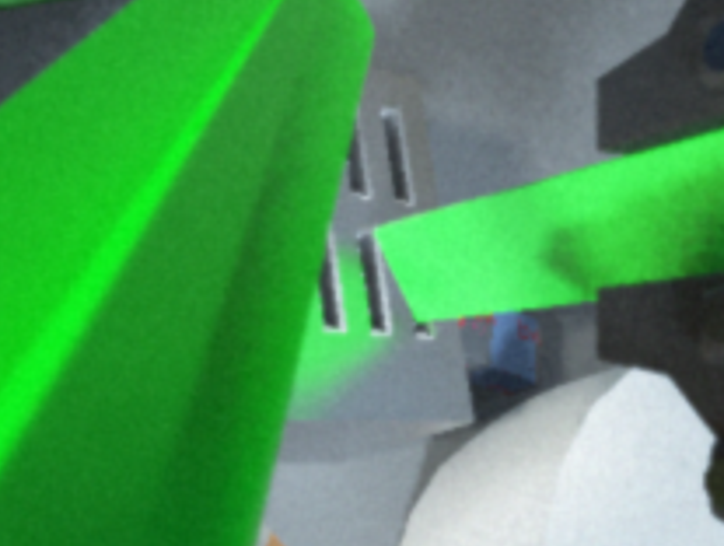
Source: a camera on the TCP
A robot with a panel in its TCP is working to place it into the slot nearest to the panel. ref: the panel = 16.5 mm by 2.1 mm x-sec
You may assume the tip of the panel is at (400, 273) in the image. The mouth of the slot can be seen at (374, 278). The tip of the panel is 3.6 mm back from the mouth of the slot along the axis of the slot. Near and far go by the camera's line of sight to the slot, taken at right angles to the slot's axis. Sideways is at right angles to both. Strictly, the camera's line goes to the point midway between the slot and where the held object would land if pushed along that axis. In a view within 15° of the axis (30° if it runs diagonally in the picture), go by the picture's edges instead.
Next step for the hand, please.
Tilt the panel's tail end 7.8° up in the image and 16.5° farther from the camera, pivoting on its tip. Turn it 29.8° clockwise, as seen from its tail end. Move the panel 1 mm up in the image and 2 mm closer to the camera. Then slide it straight in.

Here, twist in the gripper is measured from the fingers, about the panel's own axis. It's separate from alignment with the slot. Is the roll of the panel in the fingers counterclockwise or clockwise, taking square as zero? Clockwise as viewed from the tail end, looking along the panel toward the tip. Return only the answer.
counterclockwise

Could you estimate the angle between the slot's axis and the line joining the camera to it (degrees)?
44.4

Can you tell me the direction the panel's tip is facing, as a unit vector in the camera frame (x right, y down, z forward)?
[-0.39, 0.00, 0.92]

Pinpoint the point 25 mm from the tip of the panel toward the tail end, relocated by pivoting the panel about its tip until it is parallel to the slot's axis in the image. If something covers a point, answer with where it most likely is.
(511, 217)

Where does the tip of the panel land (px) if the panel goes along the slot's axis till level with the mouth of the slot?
(386, 280)

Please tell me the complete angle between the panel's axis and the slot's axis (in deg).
18.1
